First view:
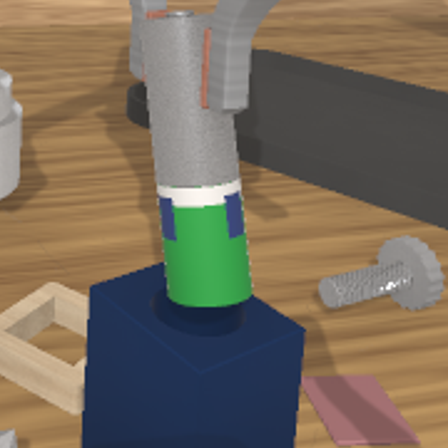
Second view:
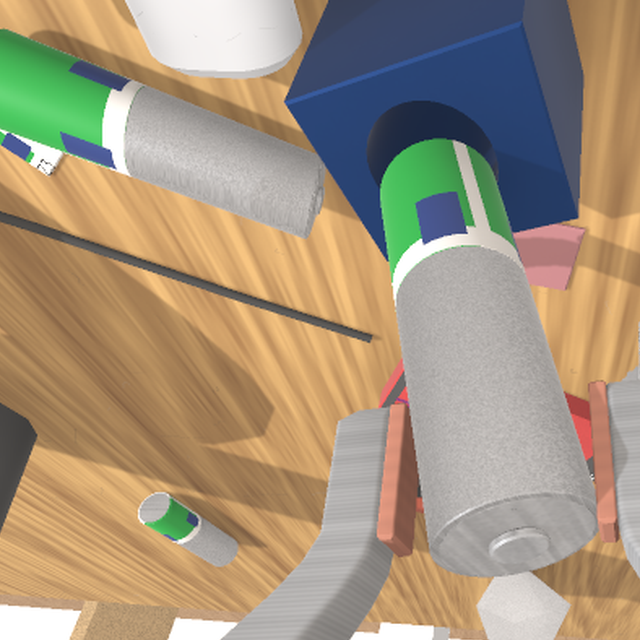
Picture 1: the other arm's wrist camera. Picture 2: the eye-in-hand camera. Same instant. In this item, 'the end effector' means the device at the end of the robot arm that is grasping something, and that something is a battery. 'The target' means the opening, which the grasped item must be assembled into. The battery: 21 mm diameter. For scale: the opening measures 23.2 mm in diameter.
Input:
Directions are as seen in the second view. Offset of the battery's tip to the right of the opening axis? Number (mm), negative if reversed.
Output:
2
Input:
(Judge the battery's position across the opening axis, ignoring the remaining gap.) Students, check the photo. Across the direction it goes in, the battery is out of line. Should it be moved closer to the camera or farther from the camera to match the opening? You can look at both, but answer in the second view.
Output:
Closer
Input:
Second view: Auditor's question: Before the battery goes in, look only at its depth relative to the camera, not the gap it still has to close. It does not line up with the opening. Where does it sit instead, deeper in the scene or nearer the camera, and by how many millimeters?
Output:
Deeper in the scene, 3 mm
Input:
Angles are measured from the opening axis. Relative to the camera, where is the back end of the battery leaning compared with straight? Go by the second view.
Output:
Toward the camera
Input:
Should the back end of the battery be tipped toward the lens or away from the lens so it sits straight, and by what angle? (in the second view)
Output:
Away from the lens, 8.6°
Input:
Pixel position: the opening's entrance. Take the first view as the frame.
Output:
(197, 308)
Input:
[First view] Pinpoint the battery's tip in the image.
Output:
(210, 294)
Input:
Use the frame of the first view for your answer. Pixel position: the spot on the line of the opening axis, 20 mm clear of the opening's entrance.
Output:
(203, 233)
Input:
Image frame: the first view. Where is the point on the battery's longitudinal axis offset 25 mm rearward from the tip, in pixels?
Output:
(199, 193)
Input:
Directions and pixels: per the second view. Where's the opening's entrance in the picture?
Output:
(432, 167)
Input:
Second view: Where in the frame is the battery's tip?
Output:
(439, 196)
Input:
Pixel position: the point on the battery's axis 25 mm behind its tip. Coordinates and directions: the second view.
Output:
(460, 288)
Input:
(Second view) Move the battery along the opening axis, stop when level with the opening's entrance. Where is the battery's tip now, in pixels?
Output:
(441, 186)
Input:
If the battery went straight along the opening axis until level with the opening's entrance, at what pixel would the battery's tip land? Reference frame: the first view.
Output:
(209, 304)
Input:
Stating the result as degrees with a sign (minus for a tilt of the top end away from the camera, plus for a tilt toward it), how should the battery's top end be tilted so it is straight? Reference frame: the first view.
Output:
+12.5°
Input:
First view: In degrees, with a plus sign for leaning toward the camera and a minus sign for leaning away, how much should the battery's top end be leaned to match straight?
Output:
+12.5°
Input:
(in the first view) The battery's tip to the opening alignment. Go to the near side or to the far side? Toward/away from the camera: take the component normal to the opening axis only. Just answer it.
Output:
near side
